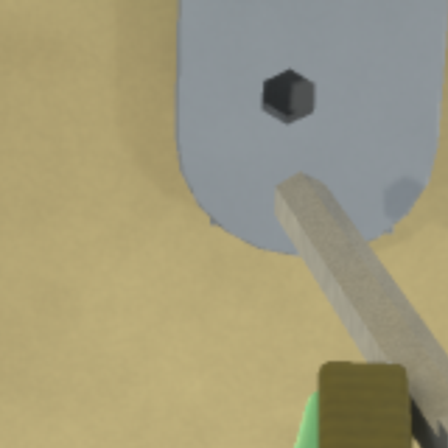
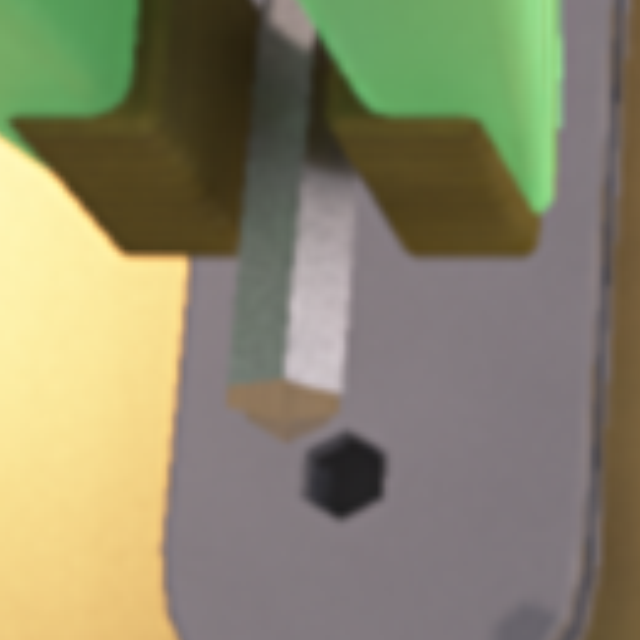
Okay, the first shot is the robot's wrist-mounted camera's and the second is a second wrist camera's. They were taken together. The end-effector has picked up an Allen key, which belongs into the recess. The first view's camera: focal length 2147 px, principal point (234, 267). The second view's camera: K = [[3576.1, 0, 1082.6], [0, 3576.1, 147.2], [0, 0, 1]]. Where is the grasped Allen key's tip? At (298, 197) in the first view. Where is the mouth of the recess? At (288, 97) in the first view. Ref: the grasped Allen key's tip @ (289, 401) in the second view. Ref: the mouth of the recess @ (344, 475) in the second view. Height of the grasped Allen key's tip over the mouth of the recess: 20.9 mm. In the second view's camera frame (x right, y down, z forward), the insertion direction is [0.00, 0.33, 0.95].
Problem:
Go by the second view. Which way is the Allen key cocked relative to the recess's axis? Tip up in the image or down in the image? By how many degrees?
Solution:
down, 5°
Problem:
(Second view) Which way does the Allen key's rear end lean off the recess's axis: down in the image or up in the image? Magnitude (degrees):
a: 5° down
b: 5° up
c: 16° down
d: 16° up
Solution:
b
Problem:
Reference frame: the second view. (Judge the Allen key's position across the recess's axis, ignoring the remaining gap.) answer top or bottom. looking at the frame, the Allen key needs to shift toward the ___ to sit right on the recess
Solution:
top
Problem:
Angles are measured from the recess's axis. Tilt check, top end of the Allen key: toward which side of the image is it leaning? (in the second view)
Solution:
Right
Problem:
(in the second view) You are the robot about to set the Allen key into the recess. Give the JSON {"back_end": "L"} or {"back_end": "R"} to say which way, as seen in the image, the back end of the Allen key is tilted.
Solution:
{"back_end": "R"}
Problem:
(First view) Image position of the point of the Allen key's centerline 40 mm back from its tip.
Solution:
(426, 387)
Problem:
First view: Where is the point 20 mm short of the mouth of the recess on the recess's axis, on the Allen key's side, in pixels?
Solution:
(285, 181)
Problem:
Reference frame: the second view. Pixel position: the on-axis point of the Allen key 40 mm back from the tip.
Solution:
(310, 97)
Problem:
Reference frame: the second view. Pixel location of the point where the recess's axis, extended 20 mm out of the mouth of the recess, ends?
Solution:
(271, 386)
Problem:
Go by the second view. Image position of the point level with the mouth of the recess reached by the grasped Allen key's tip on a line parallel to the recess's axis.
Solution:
(363, 493)
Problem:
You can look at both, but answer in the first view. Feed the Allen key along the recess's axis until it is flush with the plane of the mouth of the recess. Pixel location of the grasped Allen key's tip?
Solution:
(301, 108)
